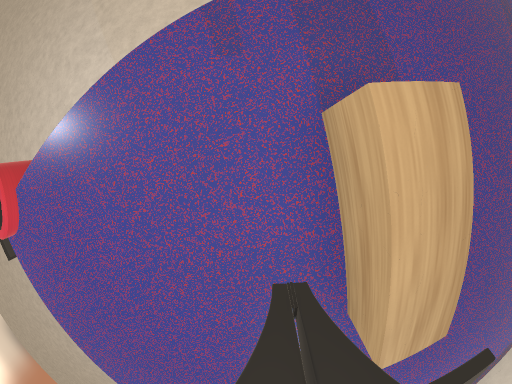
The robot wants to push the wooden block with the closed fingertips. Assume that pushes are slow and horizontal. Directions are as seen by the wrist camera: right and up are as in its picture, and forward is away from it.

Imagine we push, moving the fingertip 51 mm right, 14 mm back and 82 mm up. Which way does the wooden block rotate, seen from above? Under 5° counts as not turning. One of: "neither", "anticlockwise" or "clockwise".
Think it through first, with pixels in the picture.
The push goes from (289, 288) to (406, 97).
In the picture, it goes mostly up.
The center of mass is at (402, 233). Projected to the push's height, it's at (425, 247).
The push's line passes left of the center of mass.
Pushing up, left of the center of mass, turns it clockwise.
Answer: clockwise

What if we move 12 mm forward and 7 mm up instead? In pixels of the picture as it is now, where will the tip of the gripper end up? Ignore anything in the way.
(286, 265)

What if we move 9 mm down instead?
(288, 306)
